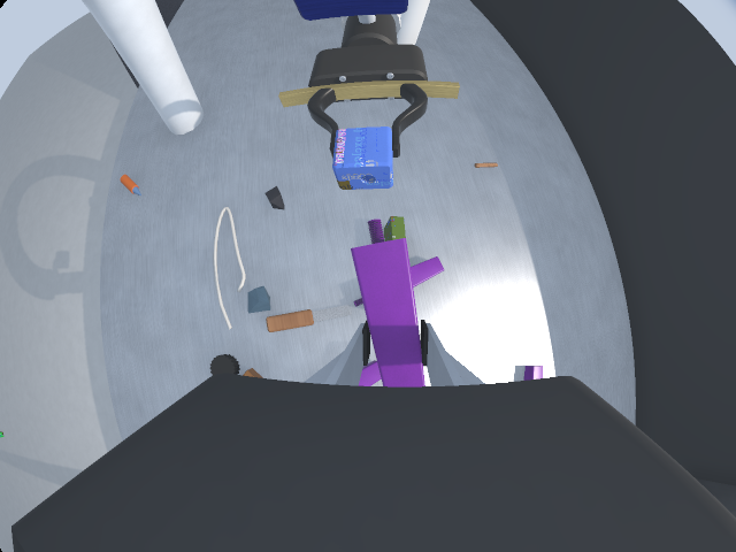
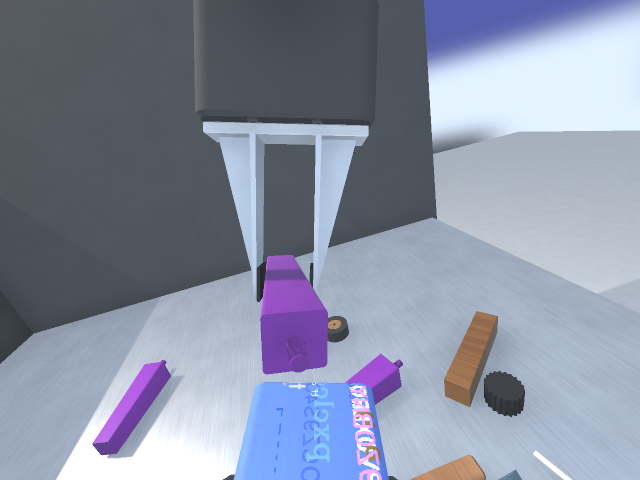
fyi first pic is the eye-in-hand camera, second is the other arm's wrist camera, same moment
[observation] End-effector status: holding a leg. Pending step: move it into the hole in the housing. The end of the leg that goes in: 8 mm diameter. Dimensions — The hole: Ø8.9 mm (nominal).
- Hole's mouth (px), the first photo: (368, 179)
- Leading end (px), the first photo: (374, 220)
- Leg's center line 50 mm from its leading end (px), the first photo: (390, 308)
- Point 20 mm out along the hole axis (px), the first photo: (367, 209)
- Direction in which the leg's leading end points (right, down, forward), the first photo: [-0.18, -0.98, 0.05]
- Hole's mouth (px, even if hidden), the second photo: (305, 412)
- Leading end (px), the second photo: (299, 364)
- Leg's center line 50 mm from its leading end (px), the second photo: (288, 306)
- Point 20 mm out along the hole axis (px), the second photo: (307, 360)
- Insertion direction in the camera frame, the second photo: [0.00, 0.42, -0.91]
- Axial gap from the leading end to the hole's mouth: 23.9 mm
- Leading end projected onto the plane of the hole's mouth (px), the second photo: (295, 425)
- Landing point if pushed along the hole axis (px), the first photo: (374, 185)
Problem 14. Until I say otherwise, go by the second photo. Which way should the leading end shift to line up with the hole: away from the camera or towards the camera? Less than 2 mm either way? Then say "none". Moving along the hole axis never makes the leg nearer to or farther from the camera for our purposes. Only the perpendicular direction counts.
Towards
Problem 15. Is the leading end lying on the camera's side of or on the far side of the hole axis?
Far side
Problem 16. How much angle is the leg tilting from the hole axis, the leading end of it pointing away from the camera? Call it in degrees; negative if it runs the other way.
-12
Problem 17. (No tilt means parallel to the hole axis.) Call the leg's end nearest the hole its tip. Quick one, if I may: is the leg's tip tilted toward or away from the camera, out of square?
Toward
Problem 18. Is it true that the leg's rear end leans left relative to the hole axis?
Yes
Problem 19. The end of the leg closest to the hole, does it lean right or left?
It leans right.
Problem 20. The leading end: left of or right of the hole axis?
Left
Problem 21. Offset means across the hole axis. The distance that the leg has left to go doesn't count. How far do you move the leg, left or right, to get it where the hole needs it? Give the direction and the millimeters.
2.9 mm right
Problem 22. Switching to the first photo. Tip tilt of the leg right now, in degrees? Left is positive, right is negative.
+12°
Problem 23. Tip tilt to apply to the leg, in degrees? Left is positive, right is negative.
-12°
